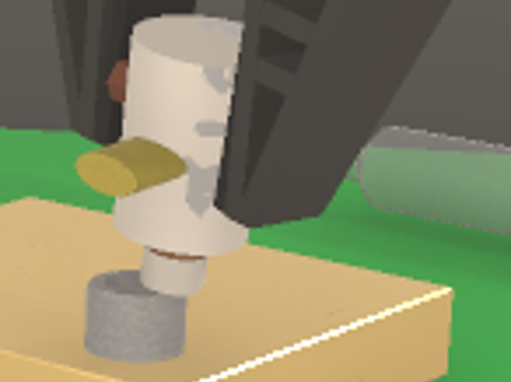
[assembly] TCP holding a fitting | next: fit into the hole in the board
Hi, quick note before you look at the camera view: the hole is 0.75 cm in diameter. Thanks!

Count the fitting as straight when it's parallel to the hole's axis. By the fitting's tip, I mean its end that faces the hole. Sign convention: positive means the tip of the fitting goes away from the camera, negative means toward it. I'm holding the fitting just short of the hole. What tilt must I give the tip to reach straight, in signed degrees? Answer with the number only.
-7.3

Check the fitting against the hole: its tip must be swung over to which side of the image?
Right

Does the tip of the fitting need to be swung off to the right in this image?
Yes.

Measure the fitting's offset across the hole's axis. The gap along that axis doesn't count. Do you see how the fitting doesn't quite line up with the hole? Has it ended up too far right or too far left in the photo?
It's ended up too far right.

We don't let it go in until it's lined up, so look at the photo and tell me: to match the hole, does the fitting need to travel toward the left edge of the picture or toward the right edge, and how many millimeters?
Toward the left edge, 3.8 mm

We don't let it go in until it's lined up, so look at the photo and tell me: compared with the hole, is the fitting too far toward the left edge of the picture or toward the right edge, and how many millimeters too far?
Toward the right edge, 3.8 mm
